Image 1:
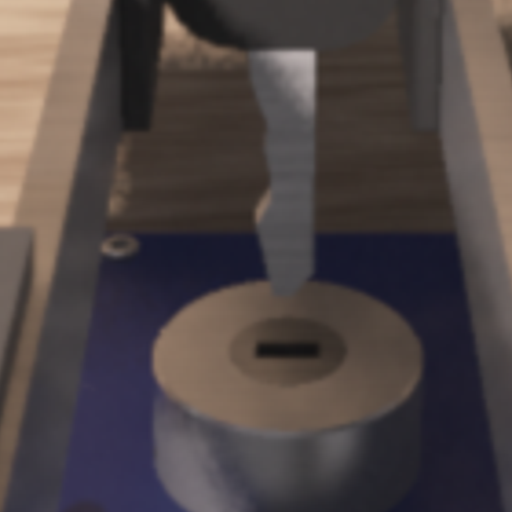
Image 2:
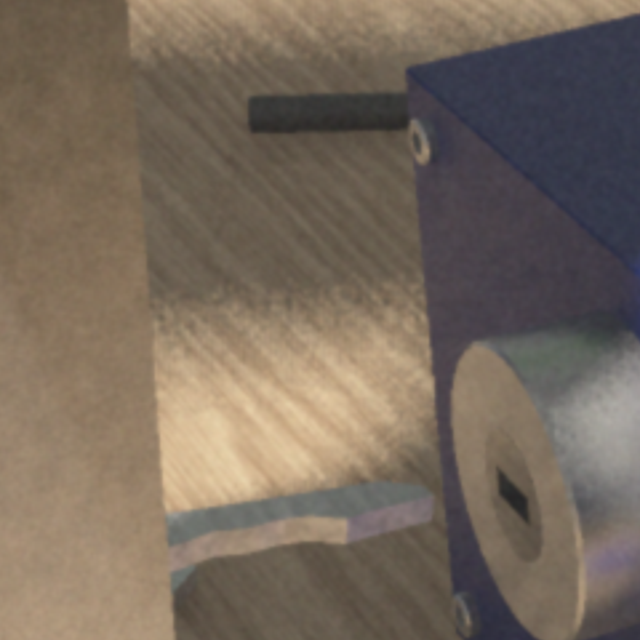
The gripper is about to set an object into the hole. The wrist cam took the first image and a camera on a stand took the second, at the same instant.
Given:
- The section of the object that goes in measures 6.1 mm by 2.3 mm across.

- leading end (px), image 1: (282, 289)
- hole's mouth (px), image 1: (287, 350)
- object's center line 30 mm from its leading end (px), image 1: (281, 27)
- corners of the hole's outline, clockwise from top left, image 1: (255, 342), (320, 342), (320, 358), (254, 358)
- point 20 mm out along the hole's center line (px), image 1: (287, 170)
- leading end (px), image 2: (428, 503)
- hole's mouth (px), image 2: (513, 495)
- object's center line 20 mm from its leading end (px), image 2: (207, 537)
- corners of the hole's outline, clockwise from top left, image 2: (496, 464), (528, 498), (530, 527), (499, 493)
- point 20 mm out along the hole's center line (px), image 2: (298, 556)
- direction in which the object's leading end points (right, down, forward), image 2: [0.90, -0.14, 0.42]
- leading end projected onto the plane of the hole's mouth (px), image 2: (514, 479)
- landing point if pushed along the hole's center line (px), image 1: (282, 361)
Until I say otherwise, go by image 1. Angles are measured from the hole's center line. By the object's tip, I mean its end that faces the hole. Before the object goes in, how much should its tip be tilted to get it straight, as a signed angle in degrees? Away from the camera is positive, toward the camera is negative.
-7.7°
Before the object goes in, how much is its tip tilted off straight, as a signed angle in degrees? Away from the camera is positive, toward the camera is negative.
+7.7°
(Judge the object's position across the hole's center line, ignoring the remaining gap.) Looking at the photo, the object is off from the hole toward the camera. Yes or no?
Yes
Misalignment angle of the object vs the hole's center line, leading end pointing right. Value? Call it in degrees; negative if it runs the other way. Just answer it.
+0.2
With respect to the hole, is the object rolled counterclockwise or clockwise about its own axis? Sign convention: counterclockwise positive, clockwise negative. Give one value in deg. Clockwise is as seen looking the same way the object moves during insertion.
0.0
